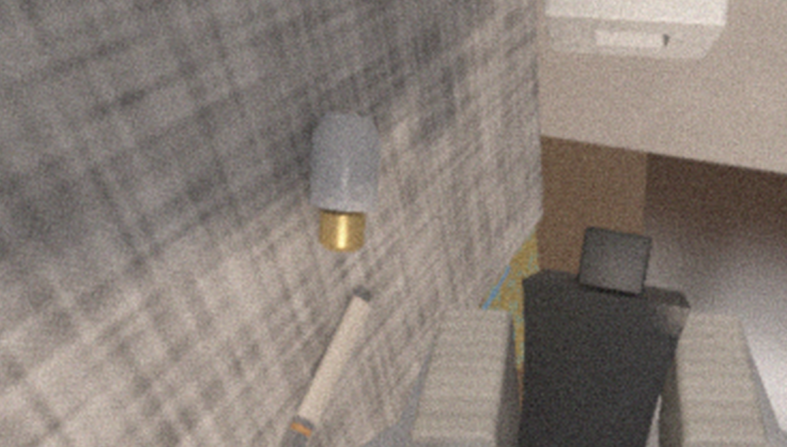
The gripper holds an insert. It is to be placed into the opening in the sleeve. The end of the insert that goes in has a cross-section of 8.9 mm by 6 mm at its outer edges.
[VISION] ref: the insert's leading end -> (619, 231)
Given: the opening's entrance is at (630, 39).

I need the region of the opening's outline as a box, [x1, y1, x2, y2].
[593, 30, 670, 48]
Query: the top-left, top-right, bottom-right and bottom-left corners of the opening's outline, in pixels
(593, 30), (670, 35), (665, 48), (593, 44)
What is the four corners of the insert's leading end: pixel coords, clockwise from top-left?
(586, 226), (590, 226), (651, 236), (651, 237)
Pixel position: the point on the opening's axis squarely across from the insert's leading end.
(619, 232)
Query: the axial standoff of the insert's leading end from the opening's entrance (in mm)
24.1 mm
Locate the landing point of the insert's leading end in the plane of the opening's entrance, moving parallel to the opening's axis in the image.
(630, 43)
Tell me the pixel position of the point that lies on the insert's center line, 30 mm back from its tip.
(583, 444)
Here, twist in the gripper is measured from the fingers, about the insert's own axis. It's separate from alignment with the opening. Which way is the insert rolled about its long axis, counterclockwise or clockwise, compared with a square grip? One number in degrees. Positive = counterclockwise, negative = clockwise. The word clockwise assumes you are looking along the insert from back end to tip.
5
